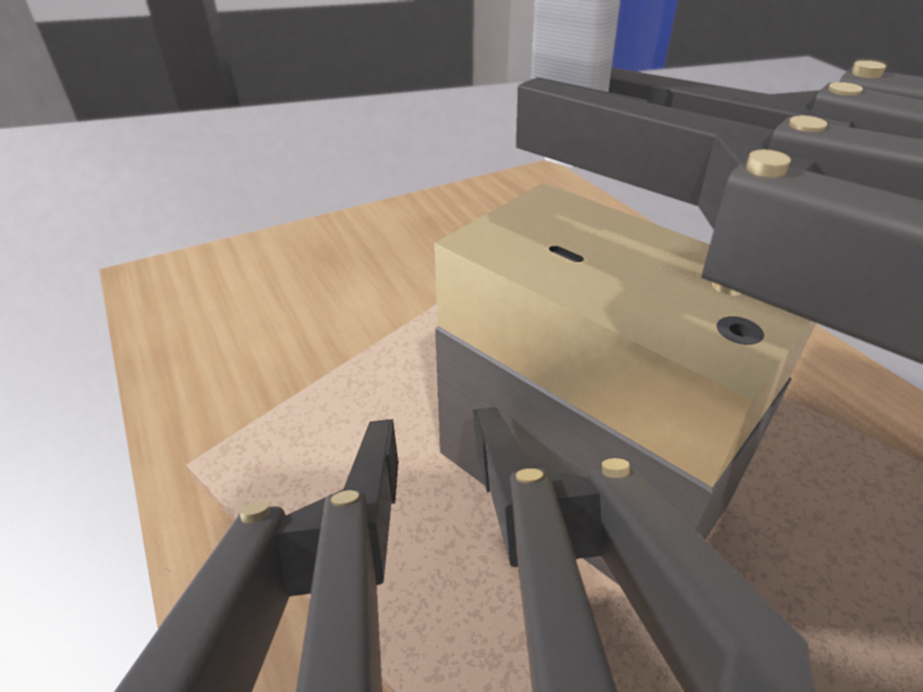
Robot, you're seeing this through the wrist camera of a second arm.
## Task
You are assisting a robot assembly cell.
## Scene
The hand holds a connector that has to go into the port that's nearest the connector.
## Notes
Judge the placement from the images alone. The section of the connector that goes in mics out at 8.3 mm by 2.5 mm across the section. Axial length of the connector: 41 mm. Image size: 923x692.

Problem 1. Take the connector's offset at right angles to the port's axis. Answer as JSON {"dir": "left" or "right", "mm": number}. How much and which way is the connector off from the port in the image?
{"dir": "left", "mm": 3}
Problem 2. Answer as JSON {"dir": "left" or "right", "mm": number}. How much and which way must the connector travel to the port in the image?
{"dir": "right", "mm": 3}
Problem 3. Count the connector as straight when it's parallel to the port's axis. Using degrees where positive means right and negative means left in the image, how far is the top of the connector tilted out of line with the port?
-2°
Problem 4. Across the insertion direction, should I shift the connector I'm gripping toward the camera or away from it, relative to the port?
I should shift it away from the camera.
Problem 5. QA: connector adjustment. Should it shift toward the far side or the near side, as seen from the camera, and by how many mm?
Far side, 1 mm
